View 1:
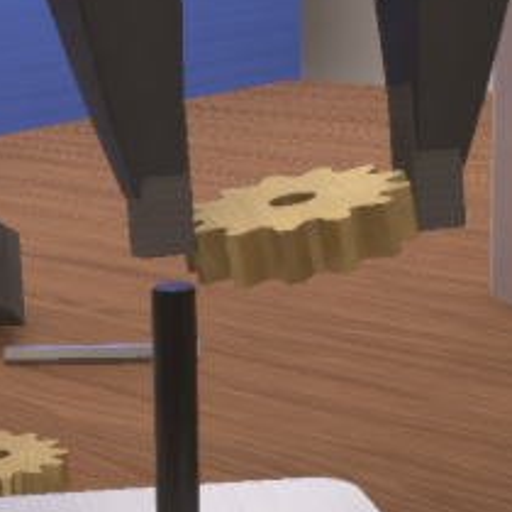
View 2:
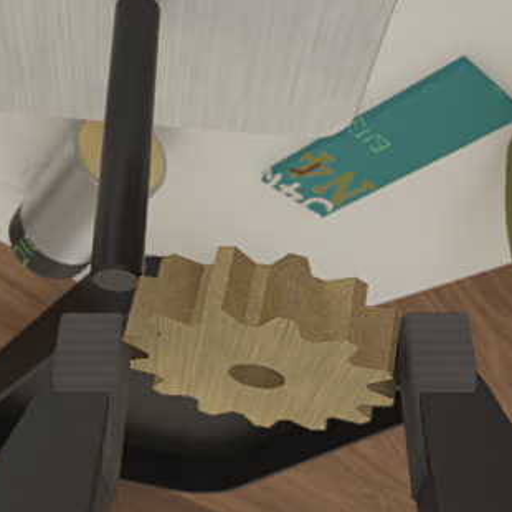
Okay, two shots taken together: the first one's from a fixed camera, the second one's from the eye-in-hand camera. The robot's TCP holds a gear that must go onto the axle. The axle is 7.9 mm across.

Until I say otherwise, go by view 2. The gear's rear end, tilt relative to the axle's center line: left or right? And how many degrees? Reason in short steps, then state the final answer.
Leading end at (267,319)
10 mm back along its center line: (255,381)
If it were straight, that would be at (267,382)
The difference has a component of 12.1 px left
At about 7.07 px/mm, that's 12.1 / 7.07 = 1.7 mm
Its rear end leans asin(1.7 / 10) = 10° that way, so its leading end points right
=> Left, 10 deg

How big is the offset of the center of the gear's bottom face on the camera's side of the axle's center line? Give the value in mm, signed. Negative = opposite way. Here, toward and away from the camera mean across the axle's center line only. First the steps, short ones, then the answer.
View 2: leading end at (267,319), axle at (116,280)
View 1: leading end at (301,250), axle at (173,286)
Let g be the gap along the axis, d the offset away from view 2's camera, and s the offset to the right in view 2
s ≈ 22.2 mm
In view 2 it looks 3.7 mm out along the axis: 0.88 g + 0.48 d - 0.05 s = 3.7
In view 1 it looks 5.7 mm out along the axis: 0.97 g - 0.23 d + 0.06 s = 5.7
Solving: g = 4.8 mm, d = 1.2 mm
=> -1.2

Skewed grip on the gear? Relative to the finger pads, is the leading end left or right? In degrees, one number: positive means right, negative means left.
+10

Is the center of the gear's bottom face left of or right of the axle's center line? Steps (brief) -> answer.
Leading end at (267,319), axle at (116,280)
Gap along the axis ≈ 4.8 mm
Pushed straight on, it lands at (267,289)
Its miss has a component of 151.7 px right
Scale that way ≈ 6.82 px/mm
Offset = 151.7 / 6.82 = 22.2 mm
=> Right
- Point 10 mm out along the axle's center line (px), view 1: (172,230)
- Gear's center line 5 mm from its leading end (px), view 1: (296,222)
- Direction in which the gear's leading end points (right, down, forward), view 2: [0.18, -0.88, 0.43]
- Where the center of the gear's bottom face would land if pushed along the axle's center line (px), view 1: (301,277)
